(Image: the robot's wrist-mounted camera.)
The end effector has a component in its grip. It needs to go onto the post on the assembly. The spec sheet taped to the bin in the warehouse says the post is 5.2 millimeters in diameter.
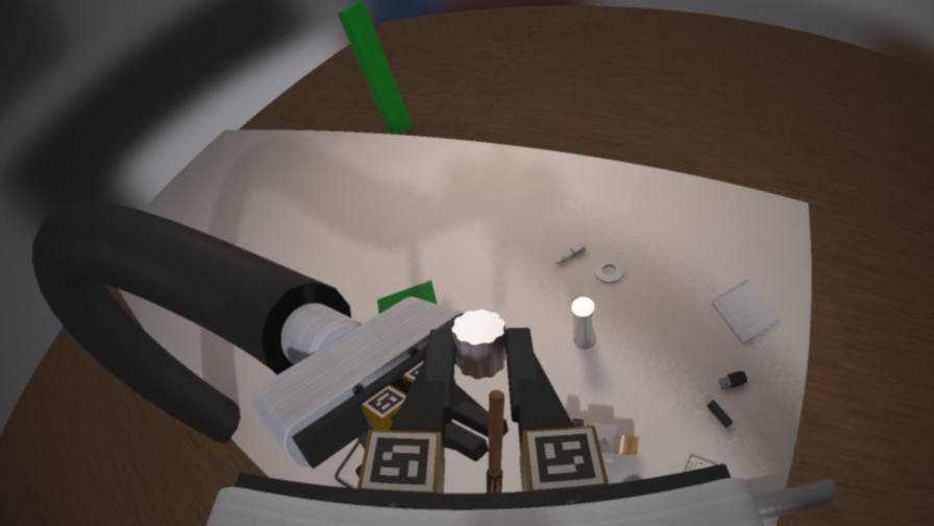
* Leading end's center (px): (481, 361)
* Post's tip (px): (496, 394)
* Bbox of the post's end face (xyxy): [490, 389, 503, 399]
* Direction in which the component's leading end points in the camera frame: [0.06, 0.85, 0.53]
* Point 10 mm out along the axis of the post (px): (497, 373)
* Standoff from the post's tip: 10.2 mm
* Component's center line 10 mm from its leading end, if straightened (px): (480, 337)
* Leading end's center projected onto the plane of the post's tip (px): (481, 382)

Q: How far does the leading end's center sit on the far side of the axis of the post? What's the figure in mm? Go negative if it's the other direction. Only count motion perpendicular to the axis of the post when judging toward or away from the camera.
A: 5.3
